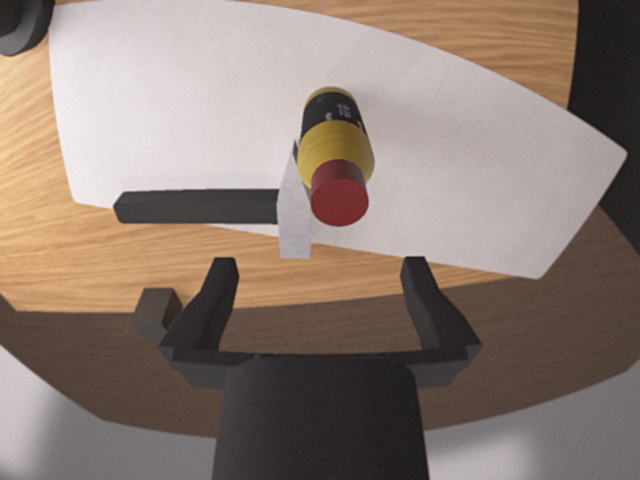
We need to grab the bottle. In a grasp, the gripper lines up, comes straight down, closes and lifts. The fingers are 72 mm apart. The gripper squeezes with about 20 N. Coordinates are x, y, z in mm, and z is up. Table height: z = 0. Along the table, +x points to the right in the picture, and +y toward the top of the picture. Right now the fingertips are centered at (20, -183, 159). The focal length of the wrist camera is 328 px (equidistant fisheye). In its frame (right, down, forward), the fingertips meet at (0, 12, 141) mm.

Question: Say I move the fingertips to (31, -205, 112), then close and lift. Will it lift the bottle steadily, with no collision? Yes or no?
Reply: No
